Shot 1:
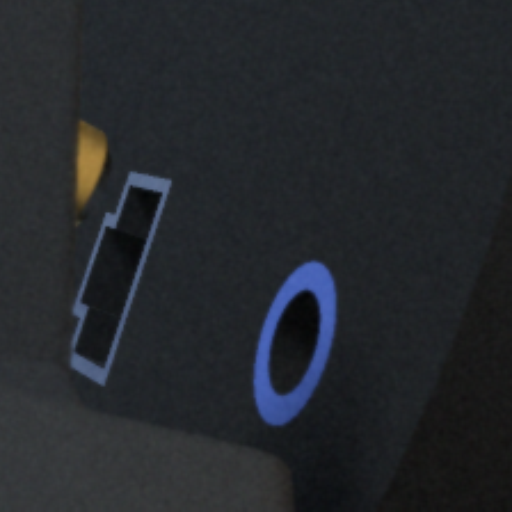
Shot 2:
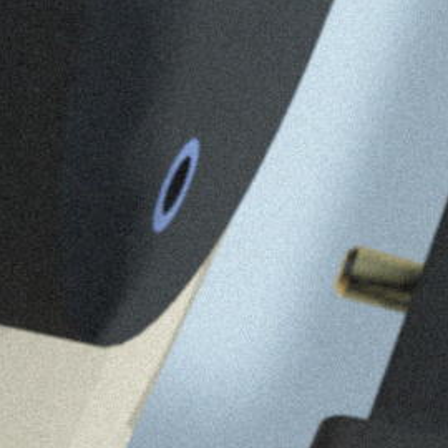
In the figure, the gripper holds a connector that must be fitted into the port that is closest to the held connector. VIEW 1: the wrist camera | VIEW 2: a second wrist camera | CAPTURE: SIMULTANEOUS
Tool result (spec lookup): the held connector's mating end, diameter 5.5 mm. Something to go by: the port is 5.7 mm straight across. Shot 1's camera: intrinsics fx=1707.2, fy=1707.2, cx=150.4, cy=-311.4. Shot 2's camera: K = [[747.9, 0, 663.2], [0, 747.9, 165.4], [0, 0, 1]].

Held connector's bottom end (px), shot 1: (91, 187)
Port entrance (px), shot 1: (294, 342)
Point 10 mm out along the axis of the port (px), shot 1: (133, 283)
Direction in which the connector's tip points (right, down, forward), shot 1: [0.84, 0.50, 0.22]
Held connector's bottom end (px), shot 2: (340, 268)
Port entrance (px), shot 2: (176, 184)
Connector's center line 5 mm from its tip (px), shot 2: (390, 282)
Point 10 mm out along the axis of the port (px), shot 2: (293, 218)
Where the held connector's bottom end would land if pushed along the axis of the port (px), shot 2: (172, 222)
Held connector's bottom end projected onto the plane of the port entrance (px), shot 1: (349, 285)

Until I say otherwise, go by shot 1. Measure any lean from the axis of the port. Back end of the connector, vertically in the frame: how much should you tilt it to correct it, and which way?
6°, down

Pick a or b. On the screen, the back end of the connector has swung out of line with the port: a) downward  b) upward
b

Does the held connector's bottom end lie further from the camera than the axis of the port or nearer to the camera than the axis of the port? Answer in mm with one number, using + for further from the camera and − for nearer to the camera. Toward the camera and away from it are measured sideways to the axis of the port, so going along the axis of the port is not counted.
-4.4
